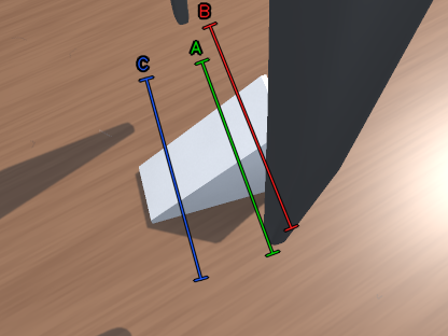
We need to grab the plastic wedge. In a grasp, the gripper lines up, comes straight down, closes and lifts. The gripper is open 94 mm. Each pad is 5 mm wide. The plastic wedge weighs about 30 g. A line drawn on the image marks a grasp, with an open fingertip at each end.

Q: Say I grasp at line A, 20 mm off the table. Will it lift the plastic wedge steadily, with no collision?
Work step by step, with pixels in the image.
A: Open fingertips: (202, 61) and (272, 253)
Way in: clear.
The fingers overlap it by 11 mm from their tips.
Width at the pads: 26 mm
Once gripped, the pads press on it head-on.
Weight: about 30 g
Center of mass: (227, 155), 2 mm horizontally from the middle of where it's gripped
The pads can hold that.
Answer: Yes.
